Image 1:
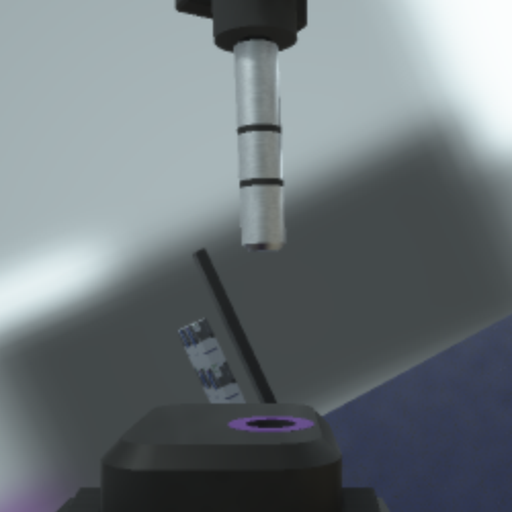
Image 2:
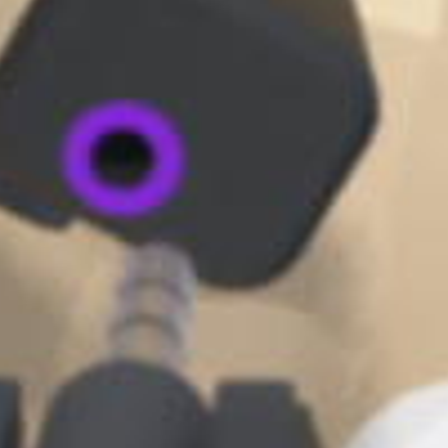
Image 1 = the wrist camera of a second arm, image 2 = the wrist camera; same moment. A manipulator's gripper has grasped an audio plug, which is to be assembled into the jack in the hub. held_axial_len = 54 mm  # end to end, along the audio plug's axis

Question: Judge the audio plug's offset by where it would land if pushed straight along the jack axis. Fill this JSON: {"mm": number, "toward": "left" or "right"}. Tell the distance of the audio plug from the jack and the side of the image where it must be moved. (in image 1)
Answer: {"mm": 0.9, "toward": "right"}

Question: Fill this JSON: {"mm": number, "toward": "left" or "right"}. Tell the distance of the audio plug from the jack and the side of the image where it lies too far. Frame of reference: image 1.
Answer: {"mm": 0.9, "toward": "left"}

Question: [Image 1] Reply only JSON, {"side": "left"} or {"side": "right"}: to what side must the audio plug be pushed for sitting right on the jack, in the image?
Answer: {"side": "right"}

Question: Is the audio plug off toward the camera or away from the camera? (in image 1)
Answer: away from the camera

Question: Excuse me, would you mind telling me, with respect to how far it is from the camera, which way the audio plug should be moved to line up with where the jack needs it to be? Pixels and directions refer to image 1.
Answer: Nearer the camera

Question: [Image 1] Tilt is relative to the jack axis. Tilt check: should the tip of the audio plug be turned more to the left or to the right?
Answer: left
